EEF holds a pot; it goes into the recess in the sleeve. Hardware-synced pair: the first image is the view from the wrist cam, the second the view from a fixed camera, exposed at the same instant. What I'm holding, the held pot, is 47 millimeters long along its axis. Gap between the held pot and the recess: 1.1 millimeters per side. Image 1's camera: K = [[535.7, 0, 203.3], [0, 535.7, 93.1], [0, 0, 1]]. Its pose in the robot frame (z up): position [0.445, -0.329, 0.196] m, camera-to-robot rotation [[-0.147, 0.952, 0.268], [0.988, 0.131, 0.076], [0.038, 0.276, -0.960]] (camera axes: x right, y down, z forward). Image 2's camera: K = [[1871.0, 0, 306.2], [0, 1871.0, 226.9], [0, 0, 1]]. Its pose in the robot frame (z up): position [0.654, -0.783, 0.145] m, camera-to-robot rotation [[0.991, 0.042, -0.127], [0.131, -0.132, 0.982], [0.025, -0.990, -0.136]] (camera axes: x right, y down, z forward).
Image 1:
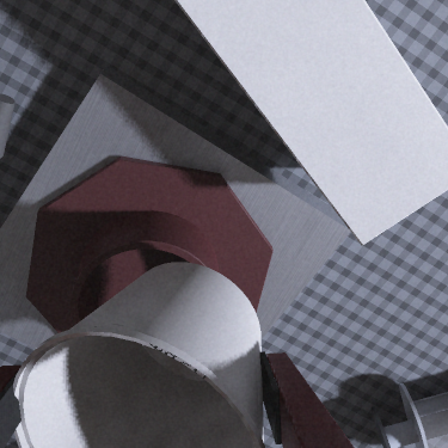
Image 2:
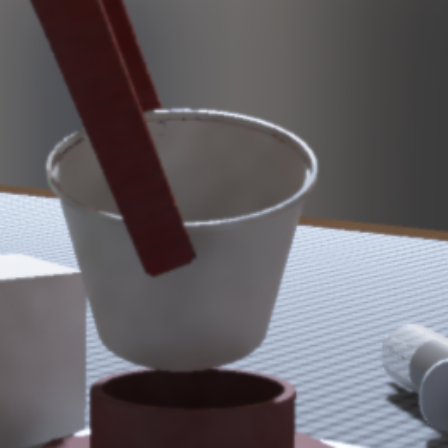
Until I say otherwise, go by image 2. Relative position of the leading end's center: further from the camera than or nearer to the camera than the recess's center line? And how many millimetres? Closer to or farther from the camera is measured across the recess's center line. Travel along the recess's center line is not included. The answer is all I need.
15.9 mm further
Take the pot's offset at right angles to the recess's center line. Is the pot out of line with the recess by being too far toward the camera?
No
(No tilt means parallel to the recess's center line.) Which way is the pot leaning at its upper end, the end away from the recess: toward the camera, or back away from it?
Toward the camera
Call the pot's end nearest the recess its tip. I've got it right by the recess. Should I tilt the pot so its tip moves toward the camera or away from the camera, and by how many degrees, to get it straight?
Tip toward the camera, 19°
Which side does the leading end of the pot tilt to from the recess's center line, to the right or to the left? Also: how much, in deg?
1° right
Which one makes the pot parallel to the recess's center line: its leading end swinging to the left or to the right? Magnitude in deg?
1° left
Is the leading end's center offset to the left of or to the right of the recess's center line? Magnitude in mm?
3.0 mm left
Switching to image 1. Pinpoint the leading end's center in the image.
(192, 323)
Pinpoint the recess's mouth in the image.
(146, 308)
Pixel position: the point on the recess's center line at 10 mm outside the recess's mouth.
(144, 328)
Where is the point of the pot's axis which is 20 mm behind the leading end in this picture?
(170, 369)
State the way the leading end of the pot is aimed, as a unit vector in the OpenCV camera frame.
[0.29, -0.26, 0.92]
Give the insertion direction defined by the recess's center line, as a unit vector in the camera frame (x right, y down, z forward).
[-0.04, -0.28, 0.96]
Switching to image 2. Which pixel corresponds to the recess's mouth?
(193, 387)
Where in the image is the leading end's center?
(182, 326)
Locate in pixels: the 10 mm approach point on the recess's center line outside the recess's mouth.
(194, 348)
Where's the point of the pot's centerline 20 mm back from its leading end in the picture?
(182, 259)
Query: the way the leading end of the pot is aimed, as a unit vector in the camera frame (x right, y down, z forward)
[-0.03, 0.89, 0.46]
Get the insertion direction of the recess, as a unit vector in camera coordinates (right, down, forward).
[-0.02, 0.99, 0.14]
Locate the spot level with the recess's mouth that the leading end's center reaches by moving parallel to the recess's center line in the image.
(181, 373)
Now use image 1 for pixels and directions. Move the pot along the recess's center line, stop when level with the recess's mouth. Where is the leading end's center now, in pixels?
(191, 298)
